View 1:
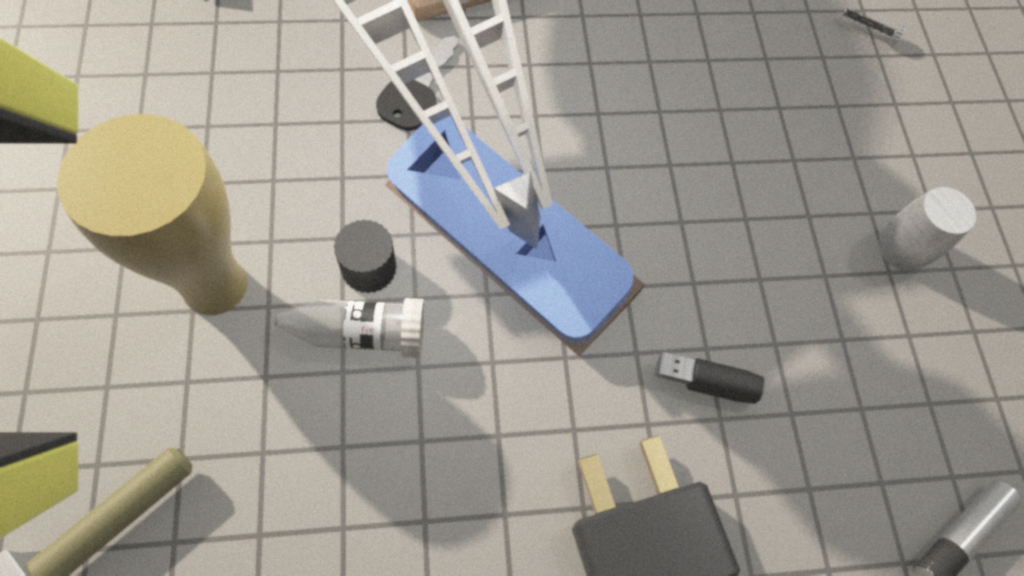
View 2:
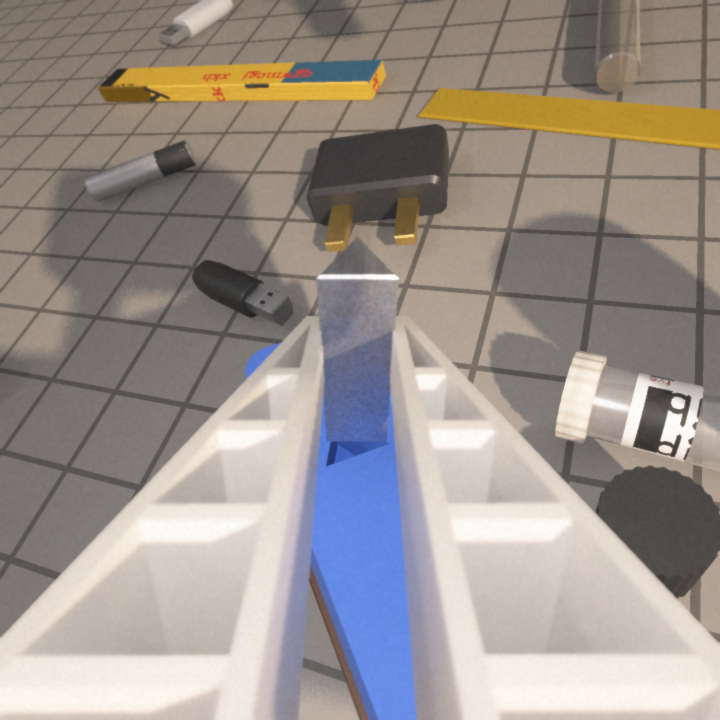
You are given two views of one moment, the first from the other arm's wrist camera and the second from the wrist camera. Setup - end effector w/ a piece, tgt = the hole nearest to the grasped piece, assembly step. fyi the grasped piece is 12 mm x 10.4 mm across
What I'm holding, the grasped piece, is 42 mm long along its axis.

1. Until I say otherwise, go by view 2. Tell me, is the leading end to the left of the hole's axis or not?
no
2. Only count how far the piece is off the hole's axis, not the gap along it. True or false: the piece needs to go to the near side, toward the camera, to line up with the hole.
False
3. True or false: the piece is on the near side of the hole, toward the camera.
True
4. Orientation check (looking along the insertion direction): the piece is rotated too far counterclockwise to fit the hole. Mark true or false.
False
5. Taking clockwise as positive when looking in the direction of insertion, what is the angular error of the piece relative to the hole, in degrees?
23°
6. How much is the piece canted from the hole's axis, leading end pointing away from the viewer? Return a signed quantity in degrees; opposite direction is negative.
0
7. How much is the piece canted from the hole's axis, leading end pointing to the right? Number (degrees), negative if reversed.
0
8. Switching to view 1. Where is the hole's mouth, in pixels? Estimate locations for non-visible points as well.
(538, 246)
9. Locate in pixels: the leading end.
(529, 232)
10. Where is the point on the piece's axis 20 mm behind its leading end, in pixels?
(523, 214)
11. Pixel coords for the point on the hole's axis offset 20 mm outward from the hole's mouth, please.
(534, 229)
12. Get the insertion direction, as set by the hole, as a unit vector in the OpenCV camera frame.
[0.10, 0.22, 0.97]
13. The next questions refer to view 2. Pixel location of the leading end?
(356, 428)
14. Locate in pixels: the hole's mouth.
(350, 439)
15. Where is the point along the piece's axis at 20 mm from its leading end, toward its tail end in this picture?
(357, 362)
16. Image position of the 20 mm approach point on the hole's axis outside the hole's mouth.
(349, 380)
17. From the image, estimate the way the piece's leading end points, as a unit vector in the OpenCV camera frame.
[-0.01, 0.67, 0.74]
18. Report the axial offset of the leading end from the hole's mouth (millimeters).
8.9
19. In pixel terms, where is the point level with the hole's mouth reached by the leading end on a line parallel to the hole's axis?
(356, 452)
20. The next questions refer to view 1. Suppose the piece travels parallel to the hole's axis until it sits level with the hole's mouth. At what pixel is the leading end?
(531, 239)
